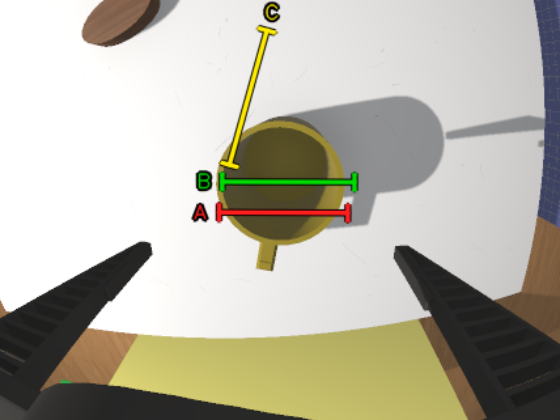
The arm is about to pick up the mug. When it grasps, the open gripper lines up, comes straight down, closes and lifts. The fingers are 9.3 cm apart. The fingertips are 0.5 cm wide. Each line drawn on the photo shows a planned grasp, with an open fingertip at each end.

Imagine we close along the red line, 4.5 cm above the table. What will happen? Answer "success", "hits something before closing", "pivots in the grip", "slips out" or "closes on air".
success
